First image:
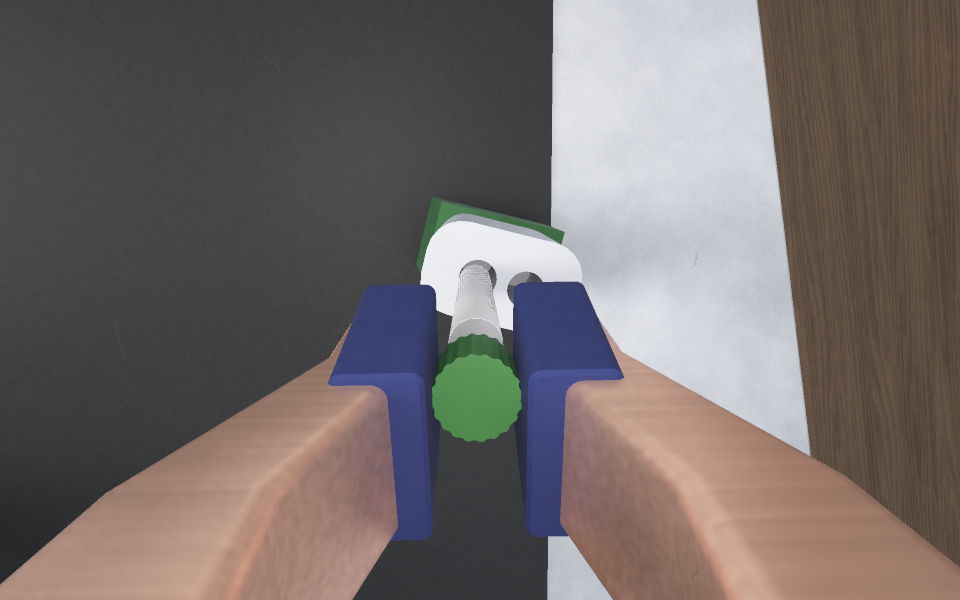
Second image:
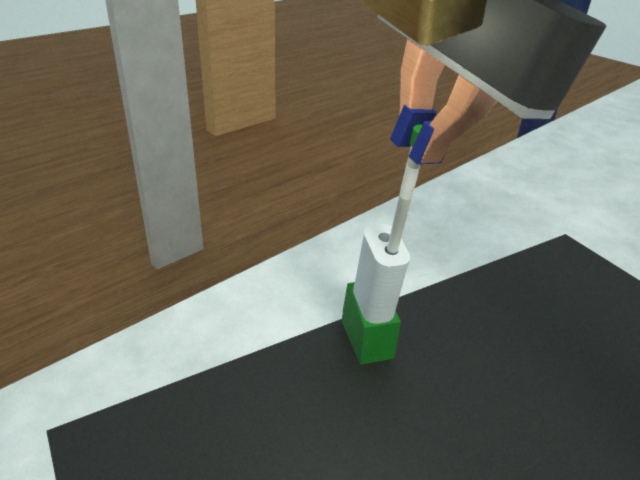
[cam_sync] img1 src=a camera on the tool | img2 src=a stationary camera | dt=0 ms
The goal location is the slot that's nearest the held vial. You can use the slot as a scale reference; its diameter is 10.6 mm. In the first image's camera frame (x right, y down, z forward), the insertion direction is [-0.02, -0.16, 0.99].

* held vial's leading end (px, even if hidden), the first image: [474, 279]
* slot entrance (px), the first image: [477, 278]
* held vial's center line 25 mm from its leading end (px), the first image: [475, 293]
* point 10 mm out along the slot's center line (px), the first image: [478, 283]
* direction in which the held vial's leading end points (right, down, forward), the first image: [-0.02, -0.16, 0.99]
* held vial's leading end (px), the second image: [392, 249]
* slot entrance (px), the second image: [391, 250]
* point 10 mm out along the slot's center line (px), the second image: [393, 240]
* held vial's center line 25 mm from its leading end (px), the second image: [398, 224]
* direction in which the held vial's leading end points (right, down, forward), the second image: [-0.08, 0.72, 0.69]
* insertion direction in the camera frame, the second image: [-0.08, 0.72, 0.69]
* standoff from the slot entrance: 1.7 mm
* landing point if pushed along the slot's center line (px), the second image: [392, 250]
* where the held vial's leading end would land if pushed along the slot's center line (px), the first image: [474, 278]

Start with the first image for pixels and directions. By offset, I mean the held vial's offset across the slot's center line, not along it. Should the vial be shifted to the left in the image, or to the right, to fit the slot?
It should be shifted to the right.
